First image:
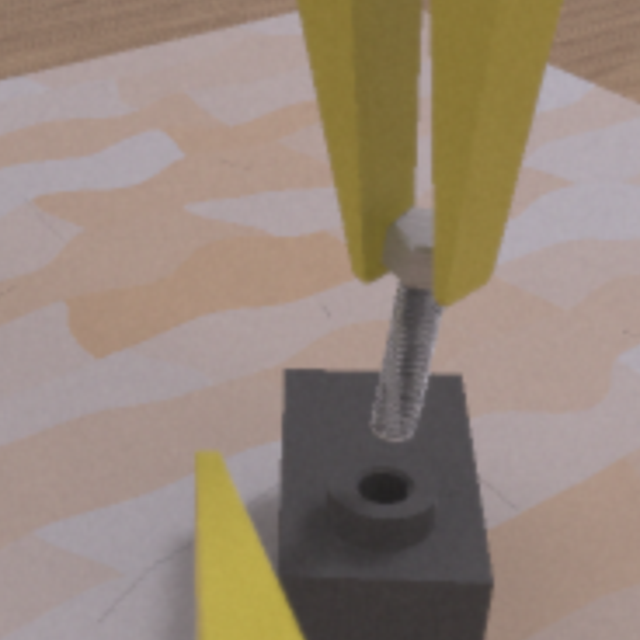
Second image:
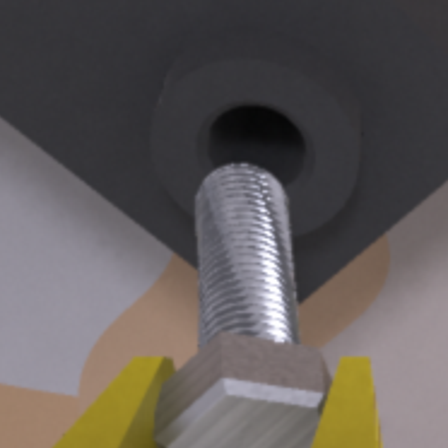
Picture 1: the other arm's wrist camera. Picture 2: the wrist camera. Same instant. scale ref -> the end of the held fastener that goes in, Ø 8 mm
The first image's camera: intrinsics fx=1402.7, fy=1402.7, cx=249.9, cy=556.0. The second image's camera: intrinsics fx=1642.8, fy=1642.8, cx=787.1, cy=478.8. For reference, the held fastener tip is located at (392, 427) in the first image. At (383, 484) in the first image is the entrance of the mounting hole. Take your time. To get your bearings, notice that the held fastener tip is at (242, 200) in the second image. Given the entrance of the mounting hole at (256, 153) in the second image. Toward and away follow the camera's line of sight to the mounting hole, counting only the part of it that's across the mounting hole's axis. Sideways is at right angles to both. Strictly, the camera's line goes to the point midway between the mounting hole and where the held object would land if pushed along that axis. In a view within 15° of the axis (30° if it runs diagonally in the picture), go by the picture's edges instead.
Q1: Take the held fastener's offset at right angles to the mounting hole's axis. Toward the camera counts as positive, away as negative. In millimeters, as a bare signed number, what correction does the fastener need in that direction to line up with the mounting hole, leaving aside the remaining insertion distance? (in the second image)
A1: -1
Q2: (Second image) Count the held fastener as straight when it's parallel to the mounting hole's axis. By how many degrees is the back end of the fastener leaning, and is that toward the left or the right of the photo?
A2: 6.5°, toward the right.
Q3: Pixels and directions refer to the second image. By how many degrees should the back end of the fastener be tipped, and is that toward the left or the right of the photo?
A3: 6.5°, toward the left.
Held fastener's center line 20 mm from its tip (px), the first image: (413, 331)
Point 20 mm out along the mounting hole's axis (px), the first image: (393, 388)
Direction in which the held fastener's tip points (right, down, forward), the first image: [-0.10, 0.71, 0.70]
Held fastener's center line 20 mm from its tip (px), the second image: (248, 319)
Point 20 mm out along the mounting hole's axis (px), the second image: (236, 259)
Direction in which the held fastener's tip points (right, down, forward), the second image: [-0.27, -0.62, 0.74]
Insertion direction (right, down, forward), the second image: [-0.16, -0.62, 0.77]
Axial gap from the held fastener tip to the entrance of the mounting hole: 11 mm
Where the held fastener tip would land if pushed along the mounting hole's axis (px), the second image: (253, 142)
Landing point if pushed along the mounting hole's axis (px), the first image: (387, 481)
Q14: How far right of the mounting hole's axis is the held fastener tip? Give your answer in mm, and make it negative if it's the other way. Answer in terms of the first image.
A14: +1
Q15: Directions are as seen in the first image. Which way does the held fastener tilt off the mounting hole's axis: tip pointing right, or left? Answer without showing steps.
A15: Left
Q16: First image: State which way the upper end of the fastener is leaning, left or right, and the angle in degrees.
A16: Right, 5.1 degrees
